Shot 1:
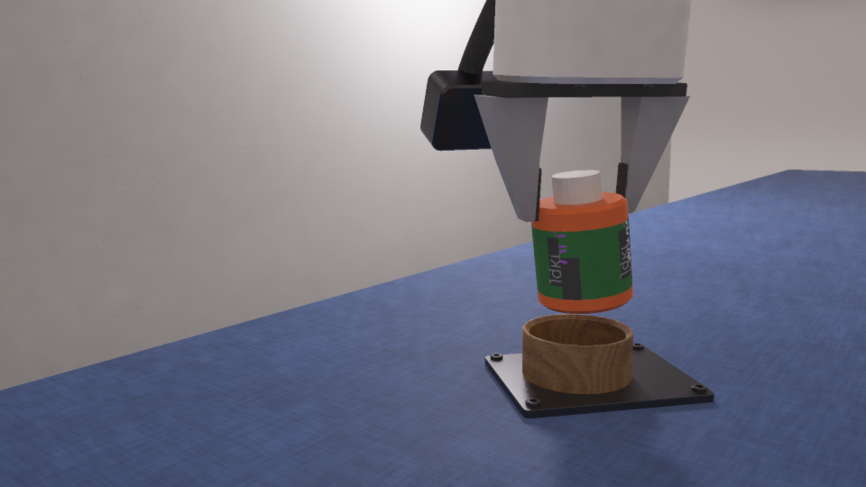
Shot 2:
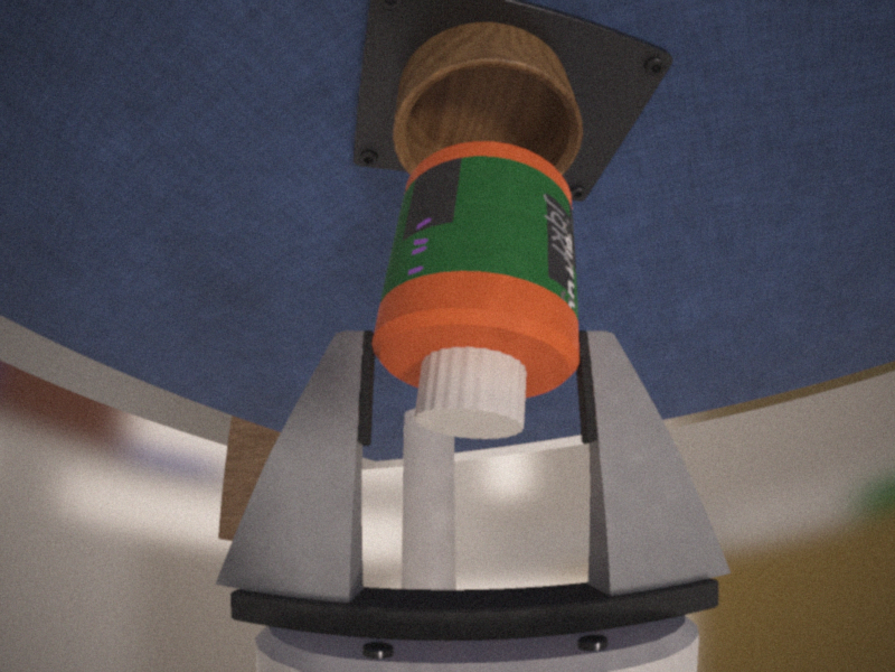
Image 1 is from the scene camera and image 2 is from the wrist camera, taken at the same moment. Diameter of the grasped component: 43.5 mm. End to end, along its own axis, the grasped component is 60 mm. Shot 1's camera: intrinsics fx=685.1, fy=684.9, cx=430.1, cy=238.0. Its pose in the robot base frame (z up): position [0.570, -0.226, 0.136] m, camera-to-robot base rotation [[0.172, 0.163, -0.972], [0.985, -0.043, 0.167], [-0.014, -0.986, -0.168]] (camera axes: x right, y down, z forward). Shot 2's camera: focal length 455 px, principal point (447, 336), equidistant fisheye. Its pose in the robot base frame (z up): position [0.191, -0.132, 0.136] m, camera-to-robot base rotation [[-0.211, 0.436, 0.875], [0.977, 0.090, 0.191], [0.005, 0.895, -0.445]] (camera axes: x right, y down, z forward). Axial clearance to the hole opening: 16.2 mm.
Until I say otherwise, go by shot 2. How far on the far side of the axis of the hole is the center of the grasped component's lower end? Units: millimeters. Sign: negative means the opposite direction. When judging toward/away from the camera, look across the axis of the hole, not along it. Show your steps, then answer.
Shot 2: leading end at (488, 200), hole at (488, 141)
Shot 1: leading end at (585, 299), hole at (577, 328)
Let g be the gap along the axis, d the offset away from shot 2's camera, and s the offset to the right in shot 2
s ≈ -1.7 mm
In shot 2 it looks 15.6 mm out along the axis: 0.63 g + 0.77 d + 0.01 s = 15.6
In shot 1 it looks 13.7 mm out along the axis: 0.96 g - 0.22 d + 0.2 s = 13.7
Solving: g = 16.2 mm, d = 7.0 mm
Answer: +7.0
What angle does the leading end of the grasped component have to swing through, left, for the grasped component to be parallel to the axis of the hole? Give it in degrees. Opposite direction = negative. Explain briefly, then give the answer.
Leading end at (488, 200)
50 mm back along its center line: (473, 380)
If it were straight, that would be at (500, 381)
The difference has a component of 27.2 px left
At about 4.85 px/mm, that's 27.2 / 4.85 = 5.6 mm
Its back end leans asin(5.6 / 50) = 6° that way, so its leading end points right
Answer: +6
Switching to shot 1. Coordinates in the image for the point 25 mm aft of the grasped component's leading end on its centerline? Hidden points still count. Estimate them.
(581, 248)
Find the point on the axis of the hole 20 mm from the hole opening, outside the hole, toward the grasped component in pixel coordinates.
(578, 288)
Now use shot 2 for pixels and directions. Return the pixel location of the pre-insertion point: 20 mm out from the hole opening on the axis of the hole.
(494, 192)
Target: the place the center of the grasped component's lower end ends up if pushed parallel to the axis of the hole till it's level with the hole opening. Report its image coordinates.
(484, 160)
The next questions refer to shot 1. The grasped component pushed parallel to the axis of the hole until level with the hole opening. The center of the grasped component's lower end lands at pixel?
(584, 333)
